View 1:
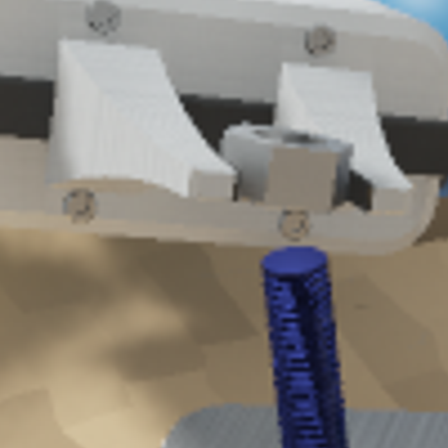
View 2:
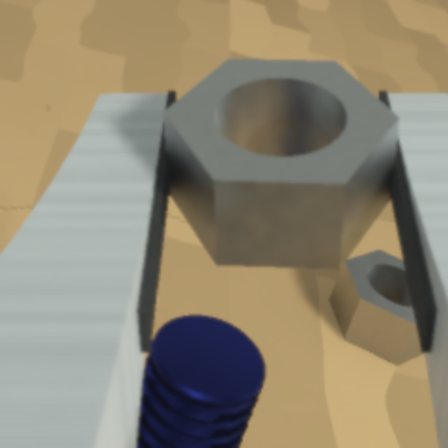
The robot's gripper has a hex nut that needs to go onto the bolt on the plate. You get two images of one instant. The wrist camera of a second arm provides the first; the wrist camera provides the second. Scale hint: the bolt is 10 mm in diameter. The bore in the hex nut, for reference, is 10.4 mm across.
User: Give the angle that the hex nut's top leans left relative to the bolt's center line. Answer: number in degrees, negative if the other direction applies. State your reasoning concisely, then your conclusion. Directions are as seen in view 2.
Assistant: Leading end at (279, 198)
10 mm back along its center line: (281, 99)
If it were straight, that would be at (317, 93)
The difference has a component of 31.7 px left
At about 12.79 px/mm, that's 31.7 / 12.79 = 2.5 mm
Its top leans asin(2.5 / 10) = 14° that way, so its leading end points right
Answer: 14
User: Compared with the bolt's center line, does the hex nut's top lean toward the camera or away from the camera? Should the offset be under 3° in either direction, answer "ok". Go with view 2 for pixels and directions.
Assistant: toward
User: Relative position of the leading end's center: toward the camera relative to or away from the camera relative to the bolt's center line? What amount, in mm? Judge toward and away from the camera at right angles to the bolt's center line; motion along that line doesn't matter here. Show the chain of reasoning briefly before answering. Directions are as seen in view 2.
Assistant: View 2: leading end at (279, 198), bolt at (210, 353)
View 1: leading end at (281, 198), bolt at (294, 259)
Let g be the gap along the axis, d the offset away from view 2's camera, and s the offset to the right in view 2
s ≈ 1.0 mm
In view 2 it looks 13.1 mm out along the axis: 0.77 g + 0.64 d - 0.01 s = 13.1
In view 1 it looks 8.5 mm out along the axis: 0.91 g - 0.42 d - 0.01 s = 8.5
Solving: g = 12.1 mm, d = 5.9 mm
Answer: 5.9 mm away
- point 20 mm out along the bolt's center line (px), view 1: (279, 128)
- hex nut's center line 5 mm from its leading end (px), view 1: (286, 162)
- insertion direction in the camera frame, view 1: [0.05, 0.89, 0.46]
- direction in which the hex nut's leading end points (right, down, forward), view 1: [-0.16, 0.96, 0.21]
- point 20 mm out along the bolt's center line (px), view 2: (285, 143)
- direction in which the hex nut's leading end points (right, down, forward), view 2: [0.00, 0.88, 0.48]
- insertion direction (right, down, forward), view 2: [-0.29, 0.90, 0.32]
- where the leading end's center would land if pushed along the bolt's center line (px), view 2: (237, 314)
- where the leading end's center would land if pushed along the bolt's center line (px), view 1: (290, 278)
